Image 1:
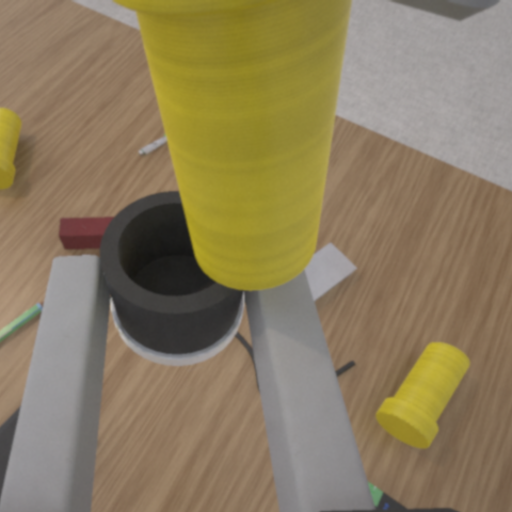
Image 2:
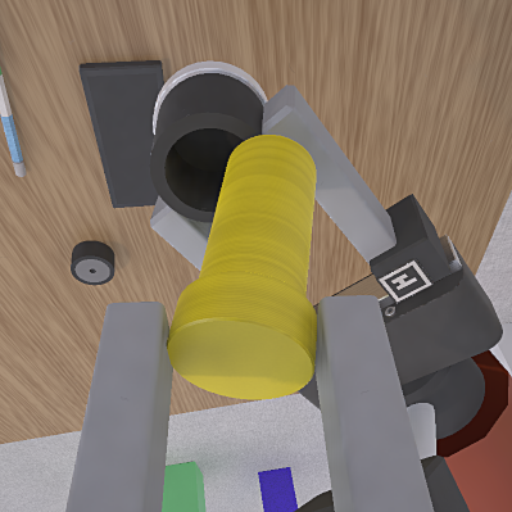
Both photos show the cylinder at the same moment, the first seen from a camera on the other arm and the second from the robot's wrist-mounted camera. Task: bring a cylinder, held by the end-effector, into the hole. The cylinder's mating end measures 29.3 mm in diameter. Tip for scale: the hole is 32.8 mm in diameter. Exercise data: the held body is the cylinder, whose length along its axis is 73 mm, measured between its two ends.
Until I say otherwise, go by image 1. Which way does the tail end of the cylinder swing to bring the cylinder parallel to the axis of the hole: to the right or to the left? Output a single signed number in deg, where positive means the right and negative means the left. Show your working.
Tip at (253, 240)
50 mm back along its center line: (241, 18)
If it were straight, that would be at (305, 19)
The difference has a component of 62.4 px to the left
At about 7.14 px/mm, that's 62.4 / 7.14 = 8.7 mm
Its tail end leans asin(8.7 / 50) = 10° that way, so its tip points to the right
Answer: 10

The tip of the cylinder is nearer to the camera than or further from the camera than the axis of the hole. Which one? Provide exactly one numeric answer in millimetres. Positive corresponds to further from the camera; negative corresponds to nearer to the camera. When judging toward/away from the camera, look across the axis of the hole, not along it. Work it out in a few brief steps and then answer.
Image 1: tip at (253, 240), hole at (175, 246)
Image 2: tip at (271, 175), hole at (211, 173)
Let g be the gap along the axis, d the offset away from image 1's camera, and s the offset to the right in image 1
s ≈ 20.2 mm
In image 1 it looks 0.7 mm out along the axis: 0.6 g + 0.79 d - 0.12 s = 0.7
In image 2 it looks -0.2 mm out along the axis: 0.54 g - 0.67 d - 0.51 s = -0.2
Solving: g = 12.2 mm, d = -5.3 mm
Answer: -5.3

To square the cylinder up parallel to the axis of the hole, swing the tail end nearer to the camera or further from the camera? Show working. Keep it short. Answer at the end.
If it were straight, the cylinder would be seen about 39° from end-on
It's seen about 40° from end-on
Its tail end leans 40 - 39 = 1° further from the camera, so its tip points nearer to the camera
Answer: nearer
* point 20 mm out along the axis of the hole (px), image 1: (173, 195)
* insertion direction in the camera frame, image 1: [0.03, 0.52, 0.86]
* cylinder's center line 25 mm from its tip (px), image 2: (262, 229)
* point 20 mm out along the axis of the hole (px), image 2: (210, 208)
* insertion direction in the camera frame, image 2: [-0.02, -0.79, 0.61]
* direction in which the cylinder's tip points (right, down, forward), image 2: [0.14, -0.83, 0.55]
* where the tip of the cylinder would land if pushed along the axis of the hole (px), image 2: (269, 155)
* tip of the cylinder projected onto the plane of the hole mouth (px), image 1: (246, 267)
